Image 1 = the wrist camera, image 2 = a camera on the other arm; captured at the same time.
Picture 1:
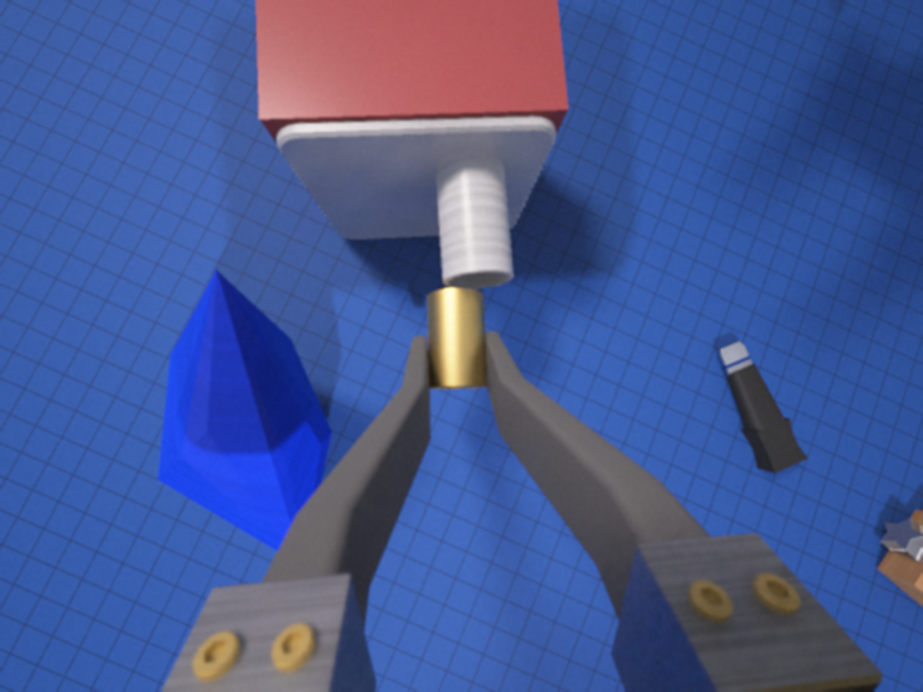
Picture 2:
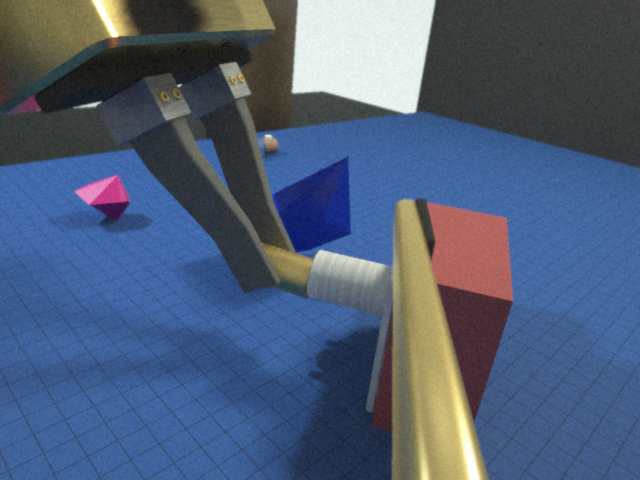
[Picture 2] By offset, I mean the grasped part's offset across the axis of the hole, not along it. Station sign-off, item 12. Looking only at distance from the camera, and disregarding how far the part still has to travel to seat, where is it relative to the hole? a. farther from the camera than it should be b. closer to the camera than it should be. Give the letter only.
a
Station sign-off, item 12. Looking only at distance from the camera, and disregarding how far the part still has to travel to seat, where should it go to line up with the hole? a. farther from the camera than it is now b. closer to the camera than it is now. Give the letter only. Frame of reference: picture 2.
b
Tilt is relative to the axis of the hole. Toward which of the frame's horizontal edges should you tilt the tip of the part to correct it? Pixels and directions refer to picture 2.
Toward the top edge
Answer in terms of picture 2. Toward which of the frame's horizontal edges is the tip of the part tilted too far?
Toward the bottom edge
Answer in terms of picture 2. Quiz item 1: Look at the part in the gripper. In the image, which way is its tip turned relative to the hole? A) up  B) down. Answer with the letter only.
B
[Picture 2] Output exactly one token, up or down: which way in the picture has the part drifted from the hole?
down
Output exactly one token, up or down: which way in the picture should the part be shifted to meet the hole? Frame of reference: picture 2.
up
